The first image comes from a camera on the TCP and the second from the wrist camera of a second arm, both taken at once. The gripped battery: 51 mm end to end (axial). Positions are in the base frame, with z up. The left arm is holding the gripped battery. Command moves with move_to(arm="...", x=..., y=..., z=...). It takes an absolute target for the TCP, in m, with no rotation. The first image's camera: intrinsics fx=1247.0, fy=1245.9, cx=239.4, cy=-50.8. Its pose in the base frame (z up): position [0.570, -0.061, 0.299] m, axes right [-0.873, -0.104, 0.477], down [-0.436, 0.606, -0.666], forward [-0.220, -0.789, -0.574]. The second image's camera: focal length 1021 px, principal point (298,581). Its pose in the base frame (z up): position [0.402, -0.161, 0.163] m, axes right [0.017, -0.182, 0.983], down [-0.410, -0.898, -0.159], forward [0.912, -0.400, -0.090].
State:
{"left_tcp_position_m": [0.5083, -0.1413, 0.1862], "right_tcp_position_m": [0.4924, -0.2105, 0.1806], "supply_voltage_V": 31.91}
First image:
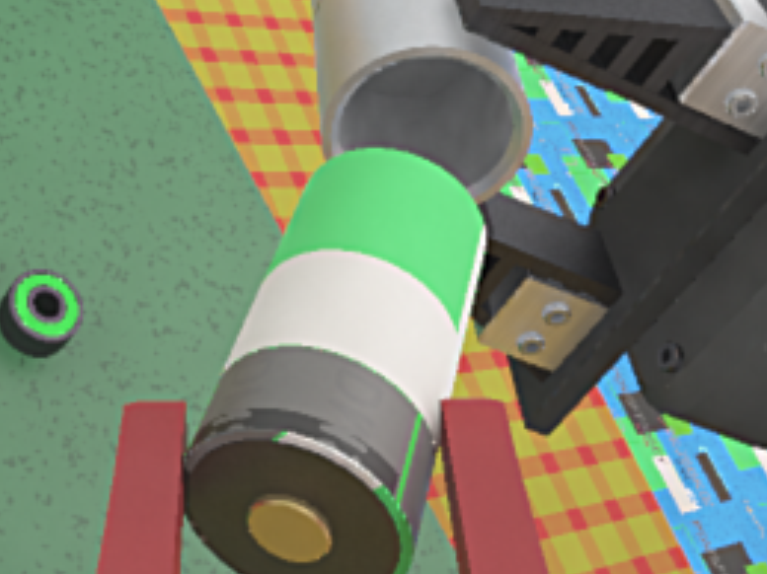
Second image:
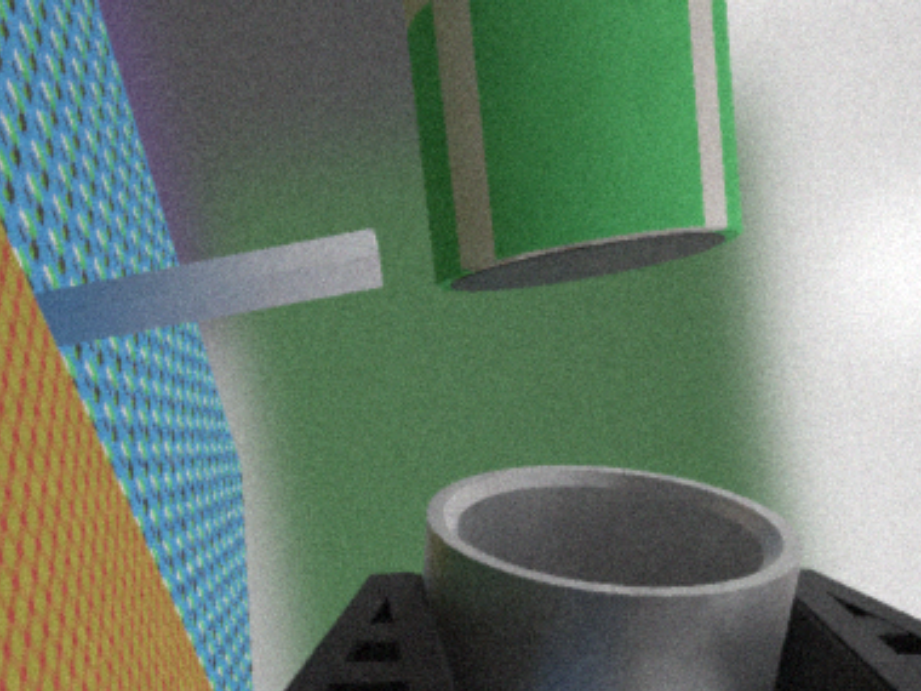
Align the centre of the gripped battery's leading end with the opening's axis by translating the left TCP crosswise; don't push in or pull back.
move_to(arm="left", x=0.5015, y=-0.1419, z=0.1892)
